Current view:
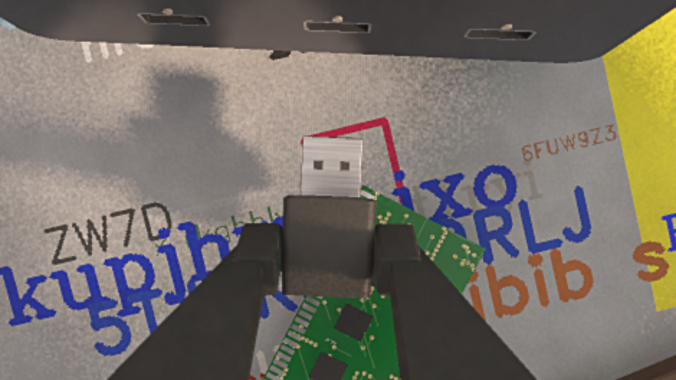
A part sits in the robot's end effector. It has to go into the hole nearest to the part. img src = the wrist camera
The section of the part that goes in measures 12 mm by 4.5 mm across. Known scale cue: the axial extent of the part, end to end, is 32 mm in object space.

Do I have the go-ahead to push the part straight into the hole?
Yes. It's lined up and straight, so guide it straight in.
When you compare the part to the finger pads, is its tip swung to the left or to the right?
right
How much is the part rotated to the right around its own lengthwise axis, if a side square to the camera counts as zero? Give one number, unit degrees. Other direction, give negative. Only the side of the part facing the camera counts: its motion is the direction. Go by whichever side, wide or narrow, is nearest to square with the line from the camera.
-1
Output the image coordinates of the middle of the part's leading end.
(332, 138)
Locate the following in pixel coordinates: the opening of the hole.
(337, 27)
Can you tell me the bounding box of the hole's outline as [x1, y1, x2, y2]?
[305, 21, 368, 32]
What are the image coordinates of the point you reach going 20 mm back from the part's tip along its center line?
(328, 237)
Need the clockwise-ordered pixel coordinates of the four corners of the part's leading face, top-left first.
(302, 135), (362, 138), (362, 141), (303, 138)
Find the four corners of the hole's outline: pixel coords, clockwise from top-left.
(305, 21), (368, 24), (367, 32), (307, 29)
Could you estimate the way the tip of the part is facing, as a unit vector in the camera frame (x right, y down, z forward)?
[0.04, -1.00, -0.06]
